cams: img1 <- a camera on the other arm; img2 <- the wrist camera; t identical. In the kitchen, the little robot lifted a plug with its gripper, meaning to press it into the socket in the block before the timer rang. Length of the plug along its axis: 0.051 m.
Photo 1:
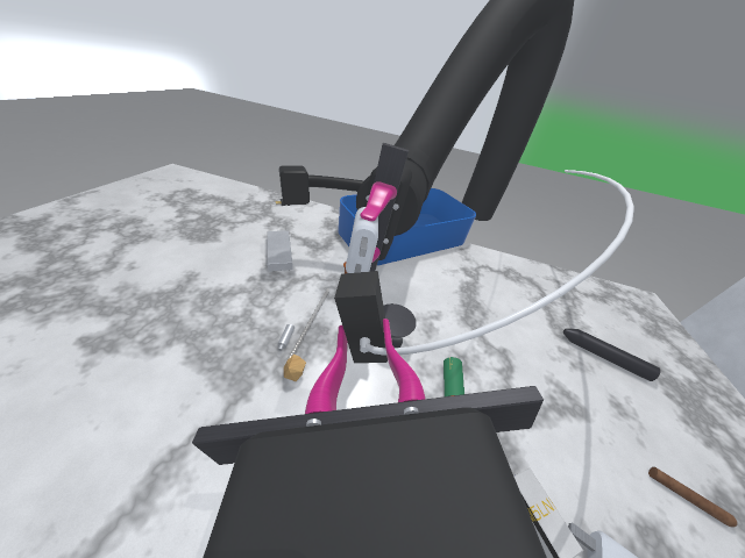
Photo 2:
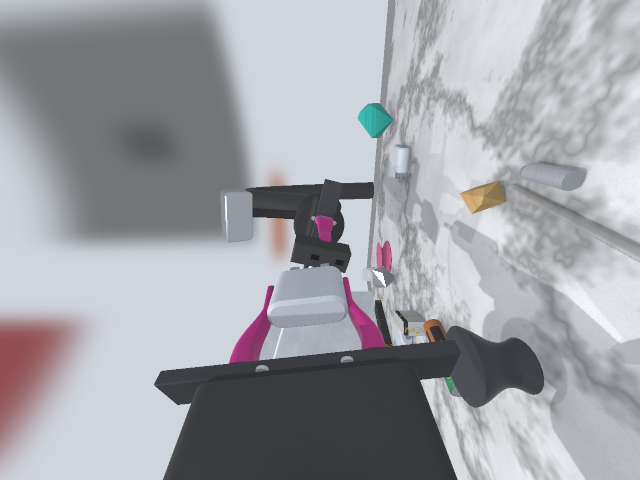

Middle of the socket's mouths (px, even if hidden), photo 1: (368, 313)
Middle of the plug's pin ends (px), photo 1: (359, 266)
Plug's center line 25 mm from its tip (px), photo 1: (361, 247)
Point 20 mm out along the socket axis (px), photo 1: (370, 292)
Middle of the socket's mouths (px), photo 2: (327, 260)
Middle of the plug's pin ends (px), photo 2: (310, 267)
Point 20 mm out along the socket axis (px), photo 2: (328, 272)
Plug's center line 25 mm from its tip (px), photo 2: (309, 286)
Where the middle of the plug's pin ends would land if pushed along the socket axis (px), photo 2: (311, 250)
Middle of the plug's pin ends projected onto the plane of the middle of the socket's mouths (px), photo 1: (354, 293)

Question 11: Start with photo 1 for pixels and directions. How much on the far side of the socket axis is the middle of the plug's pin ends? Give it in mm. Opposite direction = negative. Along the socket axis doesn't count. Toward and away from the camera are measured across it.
-13.7

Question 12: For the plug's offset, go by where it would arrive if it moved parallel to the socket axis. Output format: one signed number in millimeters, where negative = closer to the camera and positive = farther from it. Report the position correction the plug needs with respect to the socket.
13.7

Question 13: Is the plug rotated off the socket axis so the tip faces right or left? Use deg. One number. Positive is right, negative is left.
2

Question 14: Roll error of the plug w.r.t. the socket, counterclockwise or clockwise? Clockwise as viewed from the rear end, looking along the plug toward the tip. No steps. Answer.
Counterclockwise

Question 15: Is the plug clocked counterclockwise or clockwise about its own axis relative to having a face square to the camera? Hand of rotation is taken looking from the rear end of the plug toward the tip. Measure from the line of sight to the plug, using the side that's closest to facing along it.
Counterclockwise

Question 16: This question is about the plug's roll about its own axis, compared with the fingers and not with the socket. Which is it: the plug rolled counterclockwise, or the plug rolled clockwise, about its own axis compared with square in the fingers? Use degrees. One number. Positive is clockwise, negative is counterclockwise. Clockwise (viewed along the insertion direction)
0

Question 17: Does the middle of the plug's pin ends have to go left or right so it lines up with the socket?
Right

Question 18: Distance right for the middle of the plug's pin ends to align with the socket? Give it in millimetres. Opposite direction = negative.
9.7

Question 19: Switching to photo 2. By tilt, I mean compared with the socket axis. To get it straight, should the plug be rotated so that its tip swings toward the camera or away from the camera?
Toward the camera

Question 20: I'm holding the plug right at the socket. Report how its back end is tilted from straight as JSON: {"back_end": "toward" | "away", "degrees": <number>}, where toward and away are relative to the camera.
{"back_end": "toward", "degrees": 3}
